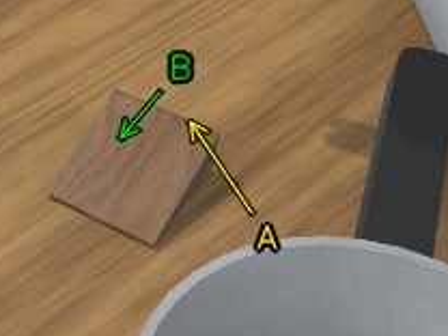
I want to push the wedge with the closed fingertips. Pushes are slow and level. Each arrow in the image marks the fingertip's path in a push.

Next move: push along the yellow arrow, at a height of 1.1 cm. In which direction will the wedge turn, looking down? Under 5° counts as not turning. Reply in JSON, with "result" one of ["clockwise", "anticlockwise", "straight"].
{"result": "anticlockwise"}
